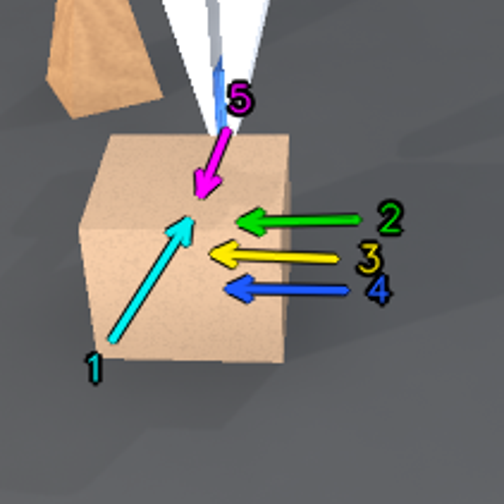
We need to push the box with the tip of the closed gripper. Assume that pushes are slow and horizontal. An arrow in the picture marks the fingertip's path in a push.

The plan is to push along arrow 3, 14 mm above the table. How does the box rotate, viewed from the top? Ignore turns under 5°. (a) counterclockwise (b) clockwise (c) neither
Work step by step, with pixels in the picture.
The push goes from (335, 258) to (214, 253).
In the picture, it goes mostly left.
The center of mass is at (194, 245). Projected to the push's height, it's at (196, 277).
The push's line passes above the center of mass.
Pushing left, above the center of mass, turns it counterclockwise.
Answer: a
